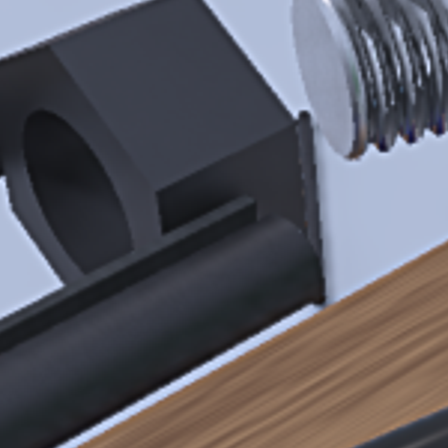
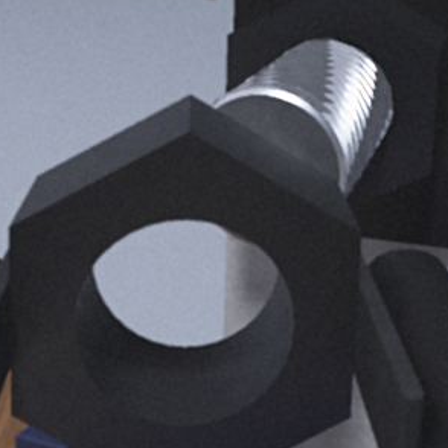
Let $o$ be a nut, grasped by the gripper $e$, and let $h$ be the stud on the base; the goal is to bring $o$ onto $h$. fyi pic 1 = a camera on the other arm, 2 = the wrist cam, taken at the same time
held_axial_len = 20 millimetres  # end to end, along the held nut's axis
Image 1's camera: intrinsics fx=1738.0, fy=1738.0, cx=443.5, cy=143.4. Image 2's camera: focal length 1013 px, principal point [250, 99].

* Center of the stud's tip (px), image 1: [321, 73]
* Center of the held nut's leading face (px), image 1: [212, 136]
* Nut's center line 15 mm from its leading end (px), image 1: [114, 183]
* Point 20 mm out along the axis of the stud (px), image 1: [167, 115]
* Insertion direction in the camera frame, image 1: [0.92, -0.27, 0.30]
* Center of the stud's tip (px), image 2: [263, 170]
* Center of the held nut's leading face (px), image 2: [186, 259]
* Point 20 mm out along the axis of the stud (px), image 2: [219, 215]
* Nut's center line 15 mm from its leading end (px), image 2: [185, 305]
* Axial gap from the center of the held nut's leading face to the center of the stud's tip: 13.5 mm
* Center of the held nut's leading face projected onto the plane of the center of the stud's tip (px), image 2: [218, 225]
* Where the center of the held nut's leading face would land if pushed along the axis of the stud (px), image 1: [311, 109]
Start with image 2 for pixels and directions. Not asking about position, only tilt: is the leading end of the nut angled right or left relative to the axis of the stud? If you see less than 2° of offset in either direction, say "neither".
Left
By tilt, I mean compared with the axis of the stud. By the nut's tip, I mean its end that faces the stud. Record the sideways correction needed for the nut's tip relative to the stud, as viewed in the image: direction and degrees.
Right, 18.9°
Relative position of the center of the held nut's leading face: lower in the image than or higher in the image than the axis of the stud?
Lower
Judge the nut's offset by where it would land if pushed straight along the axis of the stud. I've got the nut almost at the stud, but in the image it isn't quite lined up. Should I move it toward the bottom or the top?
top
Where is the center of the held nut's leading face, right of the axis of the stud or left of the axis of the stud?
Left
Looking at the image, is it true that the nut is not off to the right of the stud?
Yes
